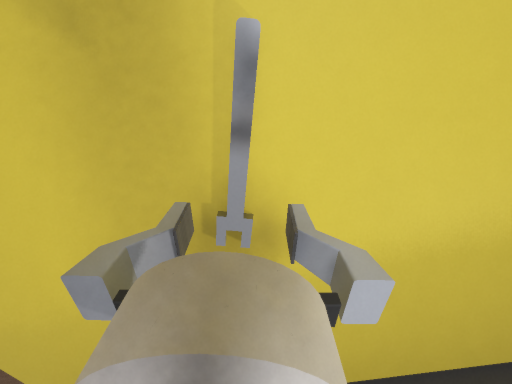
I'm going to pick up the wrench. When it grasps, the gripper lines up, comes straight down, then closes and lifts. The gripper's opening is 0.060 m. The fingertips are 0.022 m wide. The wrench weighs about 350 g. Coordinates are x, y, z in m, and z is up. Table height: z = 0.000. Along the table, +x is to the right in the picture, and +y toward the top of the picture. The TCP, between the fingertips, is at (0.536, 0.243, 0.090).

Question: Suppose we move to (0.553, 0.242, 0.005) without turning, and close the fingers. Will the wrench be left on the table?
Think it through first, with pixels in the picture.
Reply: Open fingertips: (233, 167) and (294, 168)
Their height above the table: 0.005 m
Way in: a finger hits the wrench at (232, 159).
Answer: Yes.
